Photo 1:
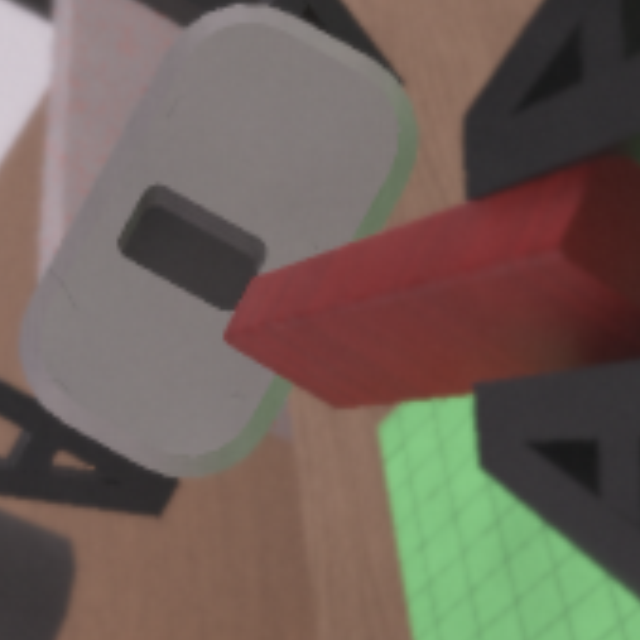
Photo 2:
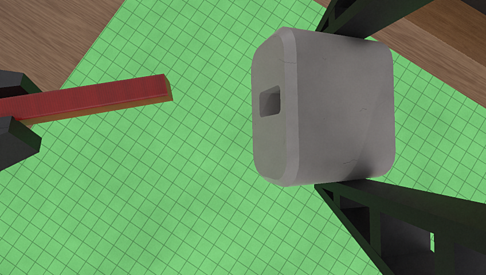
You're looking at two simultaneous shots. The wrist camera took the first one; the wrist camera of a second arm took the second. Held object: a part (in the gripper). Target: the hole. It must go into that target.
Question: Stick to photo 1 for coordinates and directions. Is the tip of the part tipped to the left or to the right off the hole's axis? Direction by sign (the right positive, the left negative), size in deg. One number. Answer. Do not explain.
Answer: -16
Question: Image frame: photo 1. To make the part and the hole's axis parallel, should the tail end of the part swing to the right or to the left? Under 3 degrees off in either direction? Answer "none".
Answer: Left
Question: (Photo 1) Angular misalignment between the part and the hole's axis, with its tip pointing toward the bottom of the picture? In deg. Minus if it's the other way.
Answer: 3
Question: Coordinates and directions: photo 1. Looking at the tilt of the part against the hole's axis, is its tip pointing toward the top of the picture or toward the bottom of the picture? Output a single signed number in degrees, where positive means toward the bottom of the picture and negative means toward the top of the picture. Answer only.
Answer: 3
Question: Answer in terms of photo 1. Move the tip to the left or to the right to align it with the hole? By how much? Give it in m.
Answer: 0.007 m left
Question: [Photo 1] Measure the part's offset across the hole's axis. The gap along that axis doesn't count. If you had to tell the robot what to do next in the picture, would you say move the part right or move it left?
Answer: I'd say move it left.
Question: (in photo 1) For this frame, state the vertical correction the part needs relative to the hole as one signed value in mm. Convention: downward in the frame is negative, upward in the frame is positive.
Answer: +10 mm
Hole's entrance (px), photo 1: [192, 247]
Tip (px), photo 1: [299, 343]
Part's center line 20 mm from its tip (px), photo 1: [412, 318]
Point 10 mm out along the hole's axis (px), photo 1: [196, 236]
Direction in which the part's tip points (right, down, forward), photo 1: [-0.23, 0.01, 0.97]
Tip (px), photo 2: [168, 88]
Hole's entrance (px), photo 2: [268, 102]
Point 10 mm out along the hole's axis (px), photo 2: [235, 101]
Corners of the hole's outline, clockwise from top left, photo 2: [259, 93], [280, 84], [280, 113], [259, 117]
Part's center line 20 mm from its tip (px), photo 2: [94, 100]
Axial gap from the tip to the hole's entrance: 0.026 m
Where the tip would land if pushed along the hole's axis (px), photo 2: [252, 92]
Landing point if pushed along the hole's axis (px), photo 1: [271, 353]
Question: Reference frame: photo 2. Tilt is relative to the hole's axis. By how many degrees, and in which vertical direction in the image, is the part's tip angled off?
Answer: 12° up
